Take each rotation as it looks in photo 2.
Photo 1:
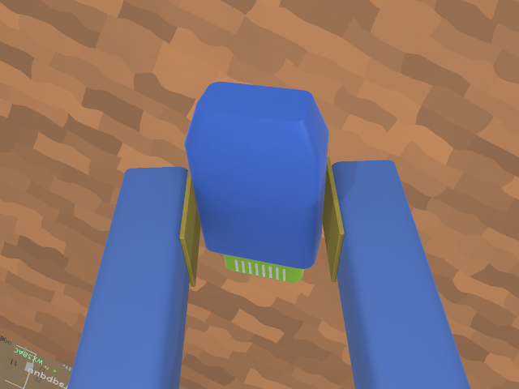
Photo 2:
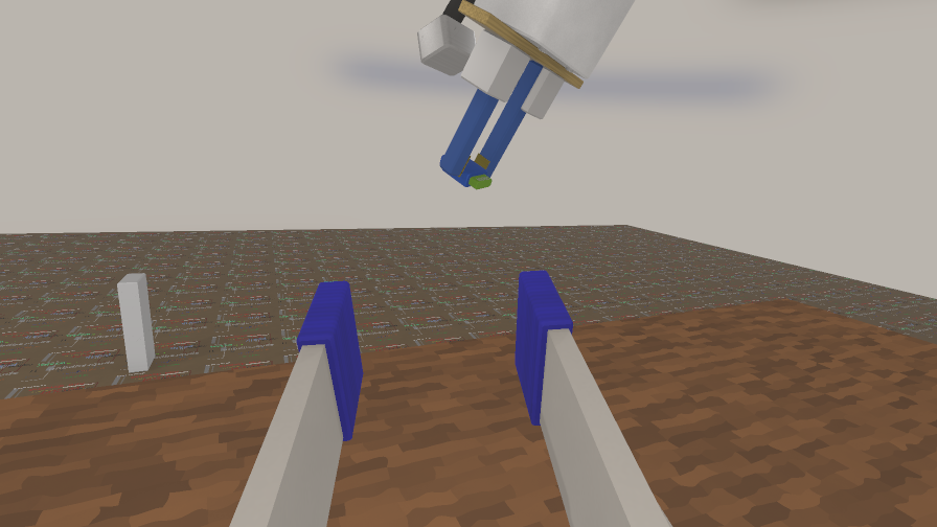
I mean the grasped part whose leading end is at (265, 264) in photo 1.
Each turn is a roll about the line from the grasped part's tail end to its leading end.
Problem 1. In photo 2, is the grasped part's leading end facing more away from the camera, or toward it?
toward
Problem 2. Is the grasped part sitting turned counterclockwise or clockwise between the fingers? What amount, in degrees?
counterclockwise, 17°
